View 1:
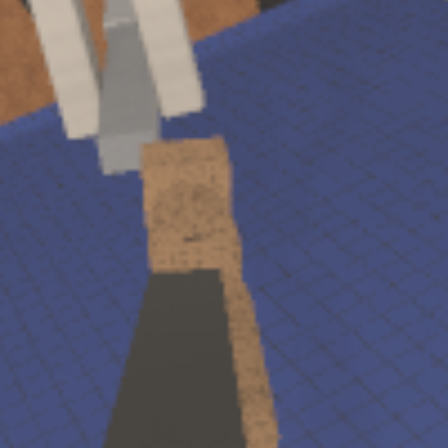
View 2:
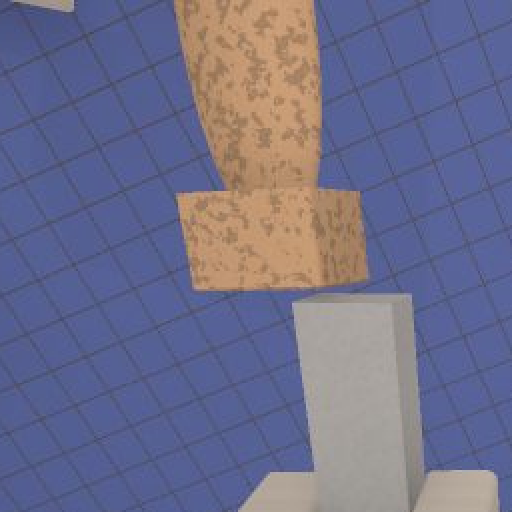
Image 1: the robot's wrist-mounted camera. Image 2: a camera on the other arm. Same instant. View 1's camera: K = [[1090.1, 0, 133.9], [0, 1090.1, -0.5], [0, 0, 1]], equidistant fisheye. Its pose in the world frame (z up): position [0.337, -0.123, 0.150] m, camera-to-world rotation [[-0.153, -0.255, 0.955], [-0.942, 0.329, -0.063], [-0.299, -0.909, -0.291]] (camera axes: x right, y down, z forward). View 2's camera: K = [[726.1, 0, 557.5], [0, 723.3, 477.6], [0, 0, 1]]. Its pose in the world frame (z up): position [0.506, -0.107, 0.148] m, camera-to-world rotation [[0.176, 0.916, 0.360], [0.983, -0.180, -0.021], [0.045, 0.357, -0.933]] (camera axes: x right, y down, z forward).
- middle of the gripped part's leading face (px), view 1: (183,169)
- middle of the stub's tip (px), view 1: (128,152)
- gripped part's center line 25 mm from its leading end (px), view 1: (194,244)
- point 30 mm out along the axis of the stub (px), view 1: (123,237)
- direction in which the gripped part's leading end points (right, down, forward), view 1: [-0.02, -0.33, 0.94]
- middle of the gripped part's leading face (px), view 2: (285,285)
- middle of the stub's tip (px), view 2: (354,298)
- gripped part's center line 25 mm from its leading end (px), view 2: (246,25)
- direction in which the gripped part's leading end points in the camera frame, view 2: [0.03, 0.94, 0.33]
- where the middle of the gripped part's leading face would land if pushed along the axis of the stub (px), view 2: (286,291)
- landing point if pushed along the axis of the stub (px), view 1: (183,167)
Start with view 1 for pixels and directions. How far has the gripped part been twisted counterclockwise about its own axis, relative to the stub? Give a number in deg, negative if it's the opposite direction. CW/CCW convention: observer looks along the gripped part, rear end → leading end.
-6
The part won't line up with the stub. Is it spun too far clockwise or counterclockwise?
It's spun 6° too far clockwise.
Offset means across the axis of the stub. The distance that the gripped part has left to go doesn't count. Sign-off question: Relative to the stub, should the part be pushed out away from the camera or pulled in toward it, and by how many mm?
In toward the camera, 3.0 mm
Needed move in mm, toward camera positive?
3.0 mm
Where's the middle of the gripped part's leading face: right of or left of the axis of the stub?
right
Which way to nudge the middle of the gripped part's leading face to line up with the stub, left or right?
left
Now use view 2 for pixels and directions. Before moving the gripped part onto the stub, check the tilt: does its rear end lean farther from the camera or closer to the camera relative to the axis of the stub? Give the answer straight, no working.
farther
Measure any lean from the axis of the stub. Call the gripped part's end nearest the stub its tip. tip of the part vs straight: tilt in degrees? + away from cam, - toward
-3°
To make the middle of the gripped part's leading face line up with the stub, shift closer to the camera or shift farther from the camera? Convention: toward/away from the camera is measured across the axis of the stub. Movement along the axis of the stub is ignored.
closer
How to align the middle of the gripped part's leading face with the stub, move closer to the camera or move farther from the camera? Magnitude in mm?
closer, 7.7 mm
